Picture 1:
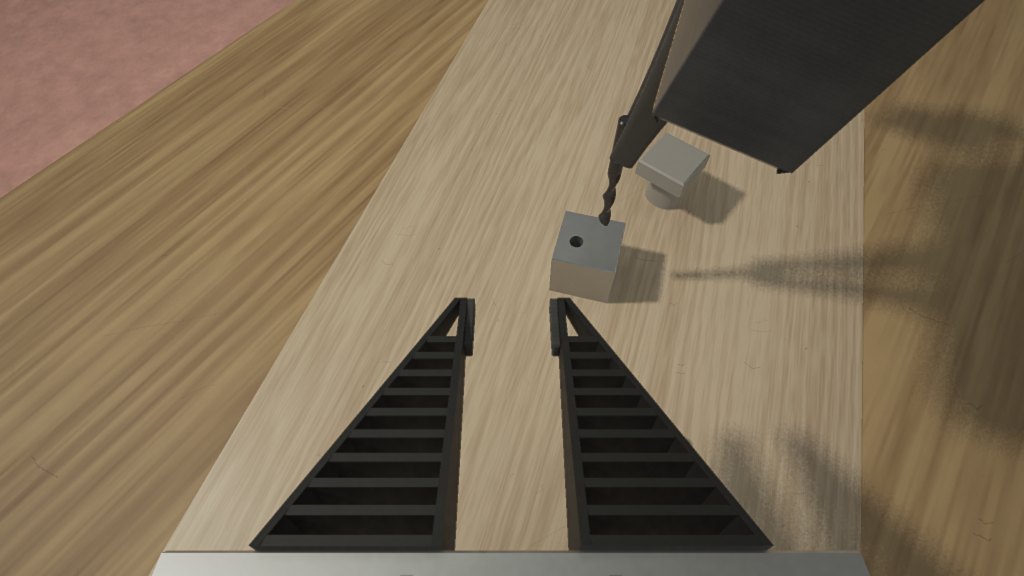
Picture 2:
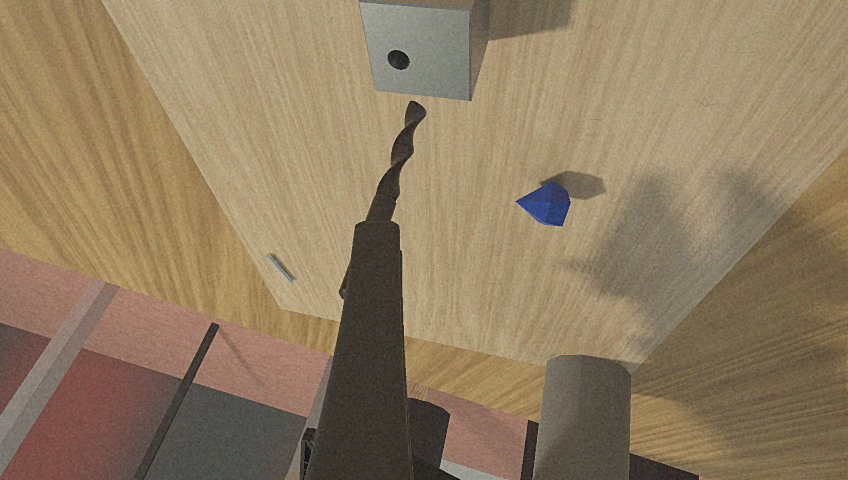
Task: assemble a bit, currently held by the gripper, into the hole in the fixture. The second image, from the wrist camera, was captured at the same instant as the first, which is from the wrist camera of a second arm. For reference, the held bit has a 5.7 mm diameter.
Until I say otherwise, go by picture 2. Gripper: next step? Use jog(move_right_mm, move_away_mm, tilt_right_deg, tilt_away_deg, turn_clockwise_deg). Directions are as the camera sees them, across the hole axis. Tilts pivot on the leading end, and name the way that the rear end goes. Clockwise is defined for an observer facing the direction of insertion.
jog(-9.9, 4.5, 0, 1, 0)
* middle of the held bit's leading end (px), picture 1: [603, 221]
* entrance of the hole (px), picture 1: [576, 241]
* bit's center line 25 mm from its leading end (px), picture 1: [611, 185]
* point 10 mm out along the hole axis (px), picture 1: [578, 229]
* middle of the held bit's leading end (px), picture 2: [418, 107]
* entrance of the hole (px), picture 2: [398, 60]
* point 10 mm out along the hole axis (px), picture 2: [389, 82]
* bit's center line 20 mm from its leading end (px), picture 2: [399, 160]
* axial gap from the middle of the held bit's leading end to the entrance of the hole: 19 mm
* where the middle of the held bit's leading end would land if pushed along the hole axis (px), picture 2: [434, 62]
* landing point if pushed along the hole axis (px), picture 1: [598, 245]
